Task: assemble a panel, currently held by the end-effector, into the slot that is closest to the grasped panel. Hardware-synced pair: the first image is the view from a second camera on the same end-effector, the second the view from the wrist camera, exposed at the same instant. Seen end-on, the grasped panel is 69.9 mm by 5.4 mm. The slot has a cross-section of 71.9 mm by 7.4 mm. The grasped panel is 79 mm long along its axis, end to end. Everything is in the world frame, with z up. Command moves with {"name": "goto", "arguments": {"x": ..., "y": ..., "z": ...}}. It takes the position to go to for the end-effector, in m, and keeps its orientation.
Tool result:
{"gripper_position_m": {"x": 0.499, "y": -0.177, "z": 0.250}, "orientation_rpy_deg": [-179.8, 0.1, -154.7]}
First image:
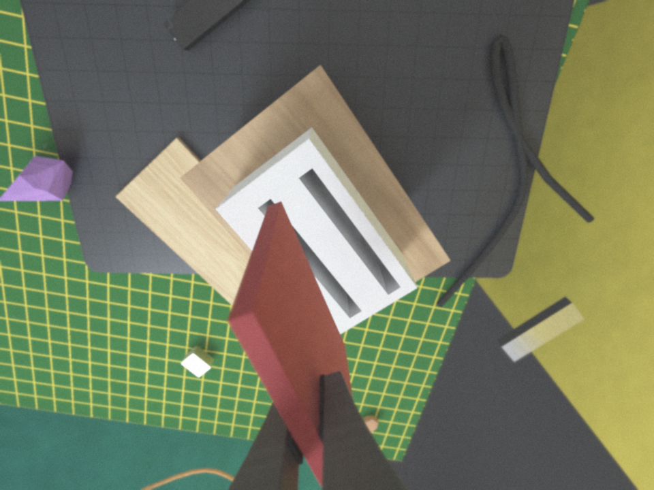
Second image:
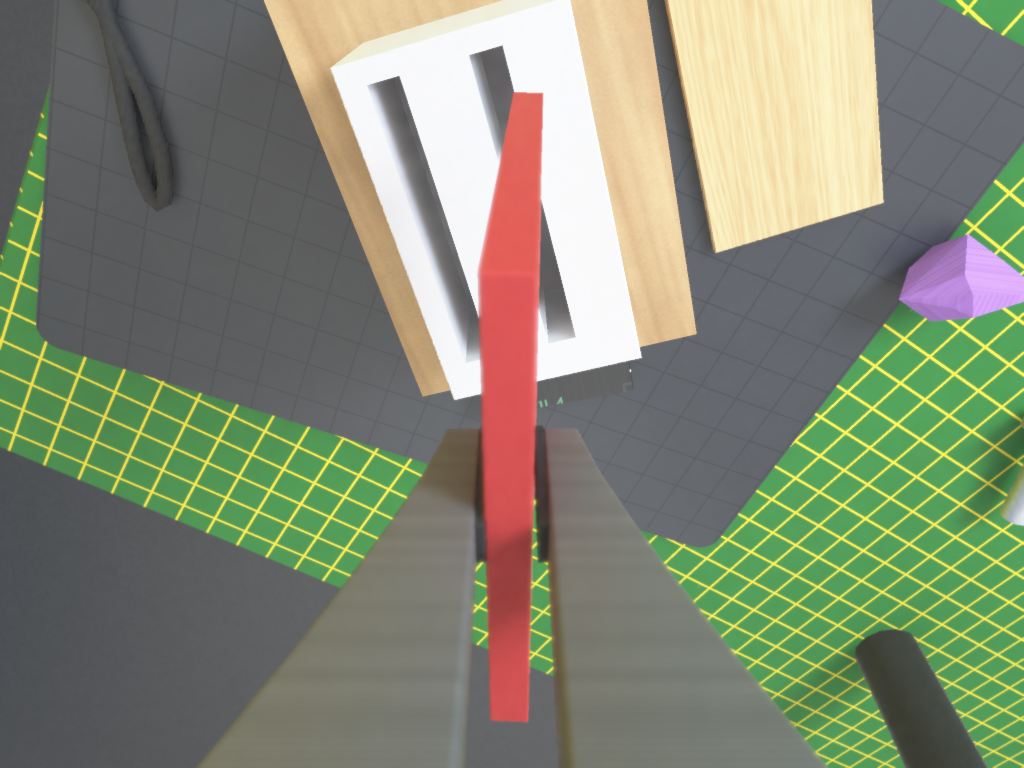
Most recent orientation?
[-179.8, 0.1, -154.7]
